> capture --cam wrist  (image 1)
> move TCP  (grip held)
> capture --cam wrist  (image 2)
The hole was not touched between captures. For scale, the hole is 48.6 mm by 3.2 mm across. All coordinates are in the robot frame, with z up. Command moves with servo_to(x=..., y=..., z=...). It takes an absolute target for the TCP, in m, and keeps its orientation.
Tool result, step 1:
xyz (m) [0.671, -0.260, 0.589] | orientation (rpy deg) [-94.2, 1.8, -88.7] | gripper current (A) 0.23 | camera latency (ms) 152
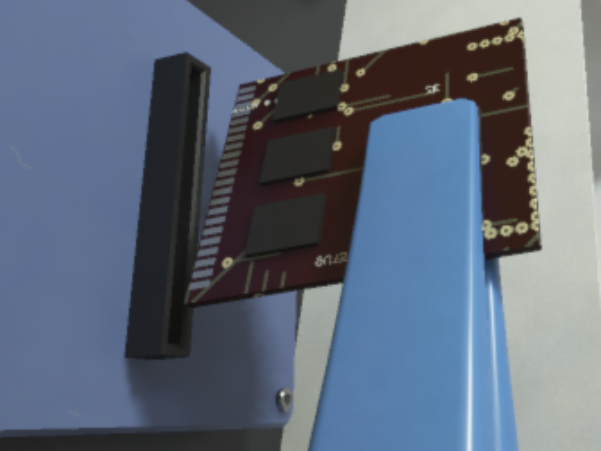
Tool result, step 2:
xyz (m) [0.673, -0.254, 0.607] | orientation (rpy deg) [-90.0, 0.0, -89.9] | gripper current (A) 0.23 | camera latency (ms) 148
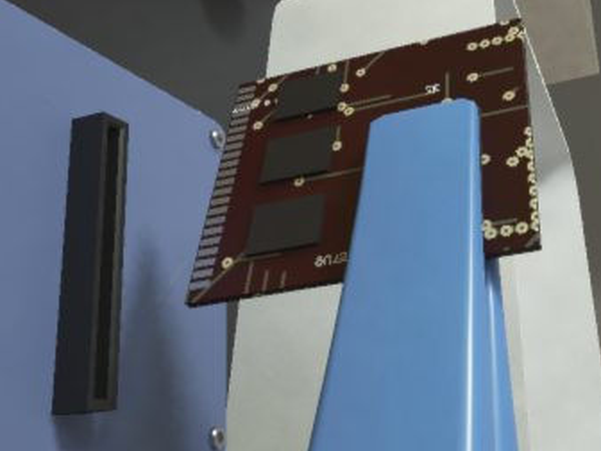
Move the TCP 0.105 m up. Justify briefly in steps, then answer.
Now at [0.673, -0.254, 0.607]
Move by [0.000, 0.000, 0.105]
x: 0.673 + 0.000 = 0.673
y: -0.254 + 0.000 = -0.254
z: 0.607 + 0.105 = 0.712
=> servo_to(x=0.673, y=-0.254, z=0.712)
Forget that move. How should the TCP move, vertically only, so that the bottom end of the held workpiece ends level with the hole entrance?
servo_to(x=0.673, y=-0.254, z=0.586)
